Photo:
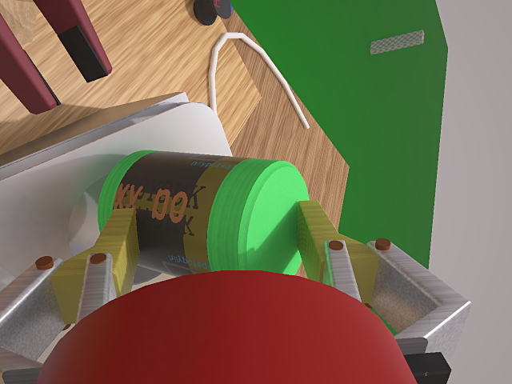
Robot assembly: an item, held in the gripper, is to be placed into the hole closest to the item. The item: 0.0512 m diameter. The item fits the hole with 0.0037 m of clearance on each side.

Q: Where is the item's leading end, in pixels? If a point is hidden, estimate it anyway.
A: (142, 206)

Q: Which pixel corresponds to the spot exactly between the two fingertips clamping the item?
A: (218, 225)

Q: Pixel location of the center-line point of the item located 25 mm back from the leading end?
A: (184, 213)

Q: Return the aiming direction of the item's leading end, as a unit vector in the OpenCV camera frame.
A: [-0.85, -0.11, 0.52]

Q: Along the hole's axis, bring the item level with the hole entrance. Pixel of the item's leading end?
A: (135, 200)

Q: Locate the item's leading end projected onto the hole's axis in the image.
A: (141, 235)

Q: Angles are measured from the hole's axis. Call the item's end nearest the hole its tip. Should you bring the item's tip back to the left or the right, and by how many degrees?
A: The right, 26°

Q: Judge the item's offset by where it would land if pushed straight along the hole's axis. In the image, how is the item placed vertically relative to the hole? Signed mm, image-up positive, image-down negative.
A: +13.6 mm

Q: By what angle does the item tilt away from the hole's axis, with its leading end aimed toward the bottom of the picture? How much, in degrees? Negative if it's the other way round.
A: 0

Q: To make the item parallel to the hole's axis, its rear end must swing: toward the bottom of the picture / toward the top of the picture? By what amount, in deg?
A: 0°

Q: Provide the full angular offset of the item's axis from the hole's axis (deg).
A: 26
